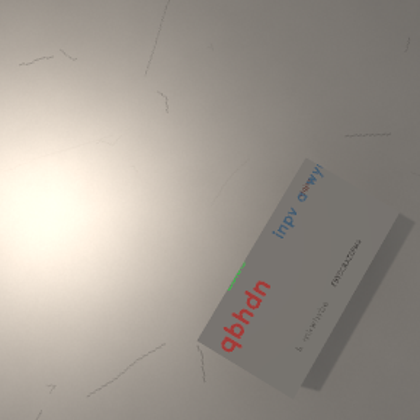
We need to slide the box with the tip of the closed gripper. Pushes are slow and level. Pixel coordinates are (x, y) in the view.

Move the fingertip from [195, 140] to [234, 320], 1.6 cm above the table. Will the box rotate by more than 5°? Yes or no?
Yes
